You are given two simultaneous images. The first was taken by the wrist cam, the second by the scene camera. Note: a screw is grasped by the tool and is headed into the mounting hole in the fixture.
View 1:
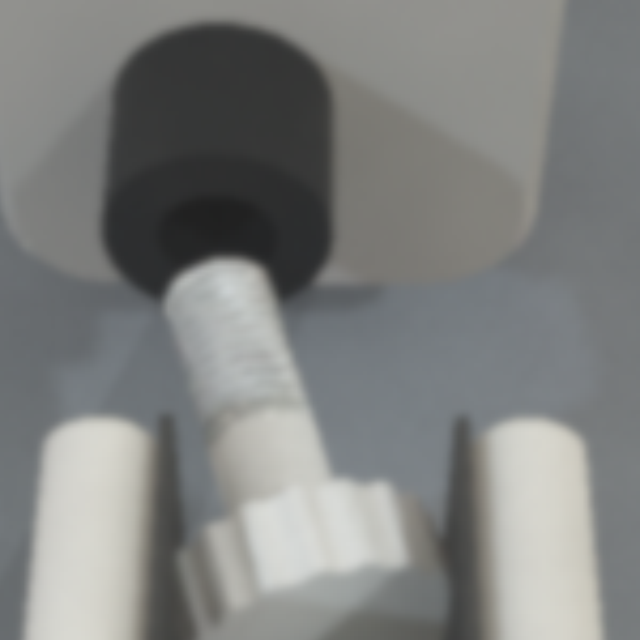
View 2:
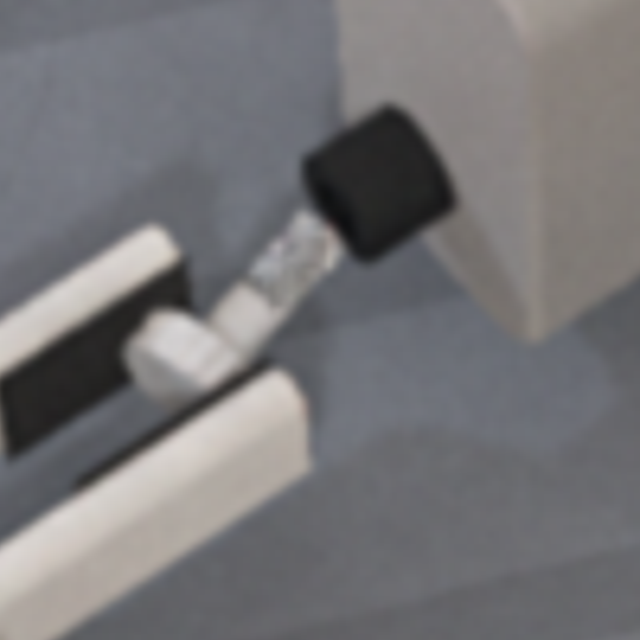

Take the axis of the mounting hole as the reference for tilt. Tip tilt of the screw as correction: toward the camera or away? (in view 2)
As correction, the tip should be tilted 5° toward the camera.

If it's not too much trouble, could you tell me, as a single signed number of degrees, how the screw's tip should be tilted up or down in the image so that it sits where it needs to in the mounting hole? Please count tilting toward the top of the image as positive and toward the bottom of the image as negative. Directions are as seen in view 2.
-15°

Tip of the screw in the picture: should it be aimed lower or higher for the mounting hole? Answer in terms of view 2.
lower

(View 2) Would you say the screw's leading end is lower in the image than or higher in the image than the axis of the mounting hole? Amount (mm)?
1.2 mm lower

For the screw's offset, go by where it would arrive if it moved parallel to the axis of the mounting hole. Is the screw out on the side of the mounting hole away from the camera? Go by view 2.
Yes

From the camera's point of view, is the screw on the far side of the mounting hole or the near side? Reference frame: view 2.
The far side
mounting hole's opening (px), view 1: [217, 237]
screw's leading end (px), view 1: [216, 293]
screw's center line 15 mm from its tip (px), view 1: [266, 456]
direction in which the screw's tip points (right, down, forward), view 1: [-0.26, -0.82, 0.51]
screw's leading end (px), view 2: [319, 233]
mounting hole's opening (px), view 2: [337, 211]
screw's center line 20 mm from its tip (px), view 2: [227, 339]
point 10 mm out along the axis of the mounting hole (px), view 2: [277, 250]
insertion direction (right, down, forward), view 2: [0.80, -0.55, 0.23]
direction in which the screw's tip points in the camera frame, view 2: [0.61, -0.75, 0.26]
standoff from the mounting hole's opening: 3.0 mm
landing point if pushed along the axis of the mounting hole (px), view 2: [337, 221]
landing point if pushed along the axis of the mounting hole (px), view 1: [217, 263]

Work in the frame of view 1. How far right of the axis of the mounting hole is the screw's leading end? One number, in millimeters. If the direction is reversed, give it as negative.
0.1
